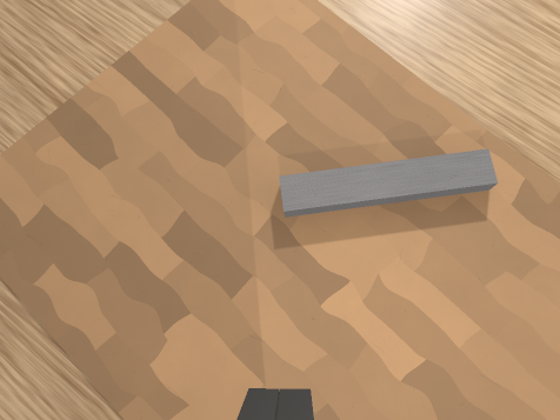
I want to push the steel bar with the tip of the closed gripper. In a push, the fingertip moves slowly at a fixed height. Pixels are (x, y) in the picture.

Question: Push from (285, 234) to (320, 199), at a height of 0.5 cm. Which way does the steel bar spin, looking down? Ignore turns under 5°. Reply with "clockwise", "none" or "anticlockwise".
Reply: clockwise
